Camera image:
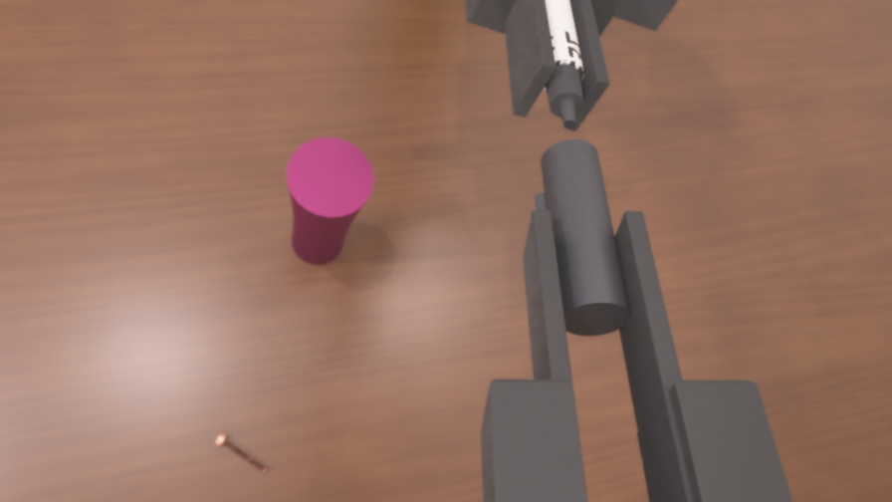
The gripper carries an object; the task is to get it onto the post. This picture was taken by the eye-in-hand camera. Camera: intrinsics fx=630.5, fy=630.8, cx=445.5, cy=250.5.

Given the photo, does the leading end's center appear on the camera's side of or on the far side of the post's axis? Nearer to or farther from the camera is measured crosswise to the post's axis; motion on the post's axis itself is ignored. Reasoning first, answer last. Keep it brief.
Leading end at [569, 159], post at [569, 124]
Gap along the axis ≈ 8.0 mm
Pushed straight on, it lands at [565, 135]
Its miss has a component of 10.7 px away from the camera
Scale that way ≈ 2.85 px/mm
Offset = 10.7 / 2.85 = 3.8 mm
Answer: Far side
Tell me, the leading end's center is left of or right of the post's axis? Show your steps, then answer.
Leading end at [569, 159], post at [569, 124]
Gap along the axis ≈ 8.0 mm
Pushed straight on, it lands at [565, 135]
Its miss has a component of 5.9 px left
Scale that way ≈ 4.08 px/mm
Offset = 5.9 / 4.08 = 1.4 mm
Answer: Left
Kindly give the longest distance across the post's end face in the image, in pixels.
12 px
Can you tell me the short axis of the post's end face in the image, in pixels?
8 px
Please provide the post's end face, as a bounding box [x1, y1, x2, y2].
[563, 119, 575, 128]
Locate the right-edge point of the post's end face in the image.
[575, 123]
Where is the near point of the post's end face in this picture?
[568, 120]
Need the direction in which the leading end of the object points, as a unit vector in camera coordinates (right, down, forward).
[0.00, -0.82, 0.58]
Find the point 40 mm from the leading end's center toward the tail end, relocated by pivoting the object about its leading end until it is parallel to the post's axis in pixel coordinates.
[591, 298]
